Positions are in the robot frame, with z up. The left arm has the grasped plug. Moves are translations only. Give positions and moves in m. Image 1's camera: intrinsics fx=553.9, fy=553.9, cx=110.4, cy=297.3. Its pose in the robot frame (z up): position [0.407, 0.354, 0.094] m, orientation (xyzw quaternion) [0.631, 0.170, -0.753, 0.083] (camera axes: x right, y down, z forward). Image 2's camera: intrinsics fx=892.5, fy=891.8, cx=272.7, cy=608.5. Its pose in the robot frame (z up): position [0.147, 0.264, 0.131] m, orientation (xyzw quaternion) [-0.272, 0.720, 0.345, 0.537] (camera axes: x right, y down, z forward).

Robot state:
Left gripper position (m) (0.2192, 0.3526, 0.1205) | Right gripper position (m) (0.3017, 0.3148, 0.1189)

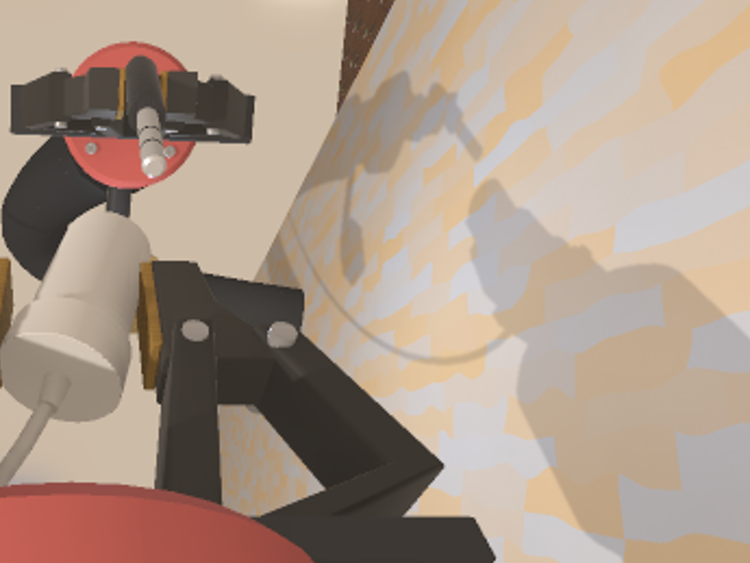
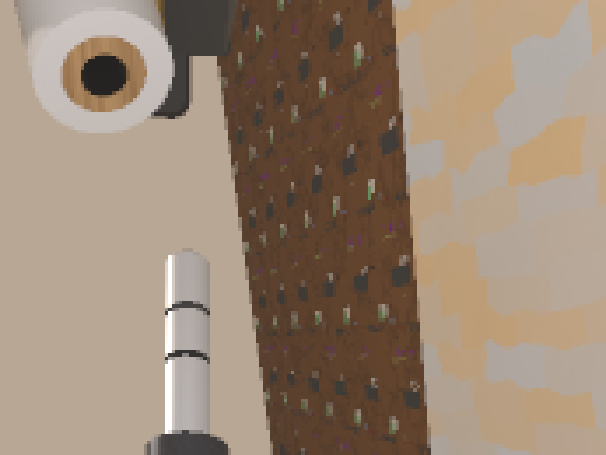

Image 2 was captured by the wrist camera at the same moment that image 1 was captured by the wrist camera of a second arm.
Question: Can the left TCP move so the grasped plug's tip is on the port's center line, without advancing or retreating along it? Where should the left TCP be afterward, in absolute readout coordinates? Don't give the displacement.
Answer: (0.2167, 0.3459, 0.1266)
